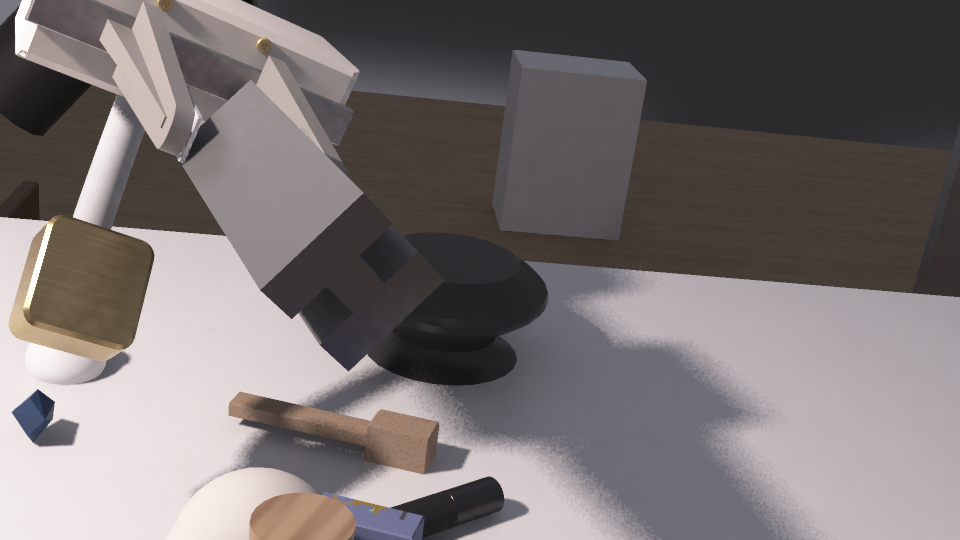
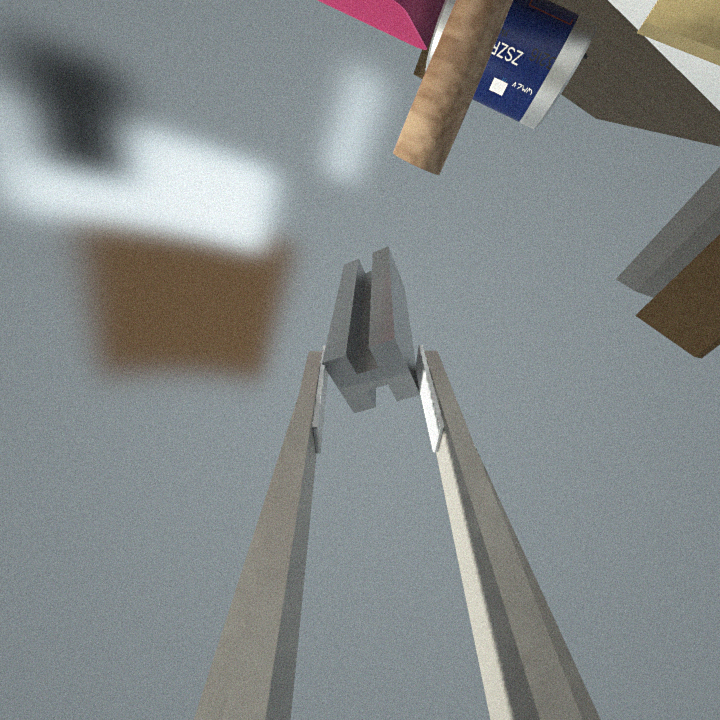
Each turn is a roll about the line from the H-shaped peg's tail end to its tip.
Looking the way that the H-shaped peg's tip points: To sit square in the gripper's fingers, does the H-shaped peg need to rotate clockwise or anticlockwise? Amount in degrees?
Clockwise, 24 degrees
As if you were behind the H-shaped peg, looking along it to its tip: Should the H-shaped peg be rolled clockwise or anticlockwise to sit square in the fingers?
Clockwise
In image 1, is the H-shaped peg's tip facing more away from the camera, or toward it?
Toward
